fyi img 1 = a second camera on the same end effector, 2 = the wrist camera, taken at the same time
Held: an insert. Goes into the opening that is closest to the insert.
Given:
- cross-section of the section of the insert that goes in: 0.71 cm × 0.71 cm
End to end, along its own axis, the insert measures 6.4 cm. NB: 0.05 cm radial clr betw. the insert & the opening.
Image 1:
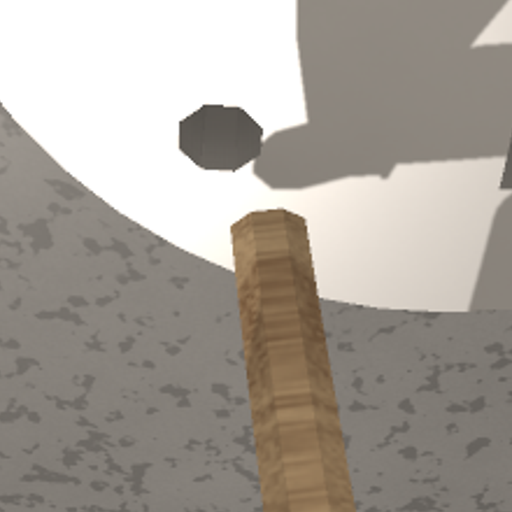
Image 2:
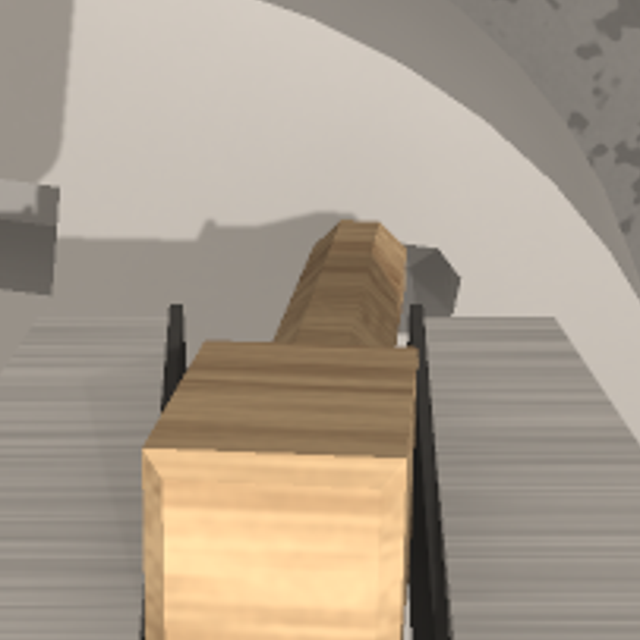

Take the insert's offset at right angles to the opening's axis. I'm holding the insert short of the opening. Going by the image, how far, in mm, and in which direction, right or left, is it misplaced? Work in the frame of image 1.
4.9 mm, right

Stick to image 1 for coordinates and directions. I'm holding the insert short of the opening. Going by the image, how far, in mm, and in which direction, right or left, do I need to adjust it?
4.9 mm, left

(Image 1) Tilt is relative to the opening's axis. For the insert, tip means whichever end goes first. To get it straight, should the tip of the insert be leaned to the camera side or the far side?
Lean it 14° to the far side.

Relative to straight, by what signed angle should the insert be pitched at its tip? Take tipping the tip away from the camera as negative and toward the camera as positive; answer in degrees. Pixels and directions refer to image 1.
-14°

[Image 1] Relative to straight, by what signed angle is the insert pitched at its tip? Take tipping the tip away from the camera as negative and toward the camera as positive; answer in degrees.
+14°

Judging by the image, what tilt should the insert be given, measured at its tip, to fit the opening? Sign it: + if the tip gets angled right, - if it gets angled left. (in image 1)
7°

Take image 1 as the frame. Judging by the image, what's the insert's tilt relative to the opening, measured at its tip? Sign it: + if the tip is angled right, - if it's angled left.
-7°

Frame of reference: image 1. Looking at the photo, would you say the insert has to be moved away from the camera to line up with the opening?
No

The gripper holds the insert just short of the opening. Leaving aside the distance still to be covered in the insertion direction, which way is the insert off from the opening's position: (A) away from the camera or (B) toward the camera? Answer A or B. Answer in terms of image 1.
A

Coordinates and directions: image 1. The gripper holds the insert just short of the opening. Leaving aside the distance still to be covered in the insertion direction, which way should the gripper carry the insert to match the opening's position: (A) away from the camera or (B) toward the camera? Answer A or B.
B
